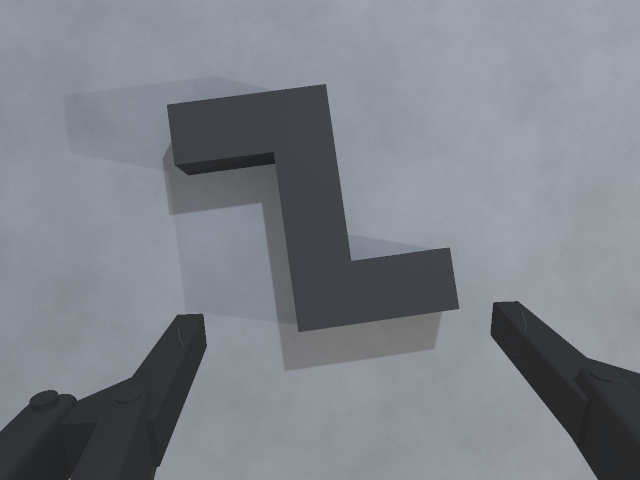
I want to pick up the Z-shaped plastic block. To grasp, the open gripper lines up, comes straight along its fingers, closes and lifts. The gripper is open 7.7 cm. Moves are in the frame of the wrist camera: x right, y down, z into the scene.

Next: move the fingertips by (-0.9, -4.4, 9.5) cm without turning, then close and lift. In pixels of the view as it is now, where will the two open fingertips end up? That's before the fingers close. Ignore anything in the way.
(235, 198) and (397, 193)

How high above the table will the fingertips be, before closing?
2.5 cm

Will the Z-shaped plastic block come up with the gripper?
Yes.

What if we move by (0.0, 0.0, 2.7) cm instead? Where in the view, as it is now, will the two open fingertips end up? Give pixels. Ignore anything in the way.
(226, 314) and (460, 305)

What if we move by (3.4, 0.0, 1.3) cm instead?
(332, 322) and (590, 311)
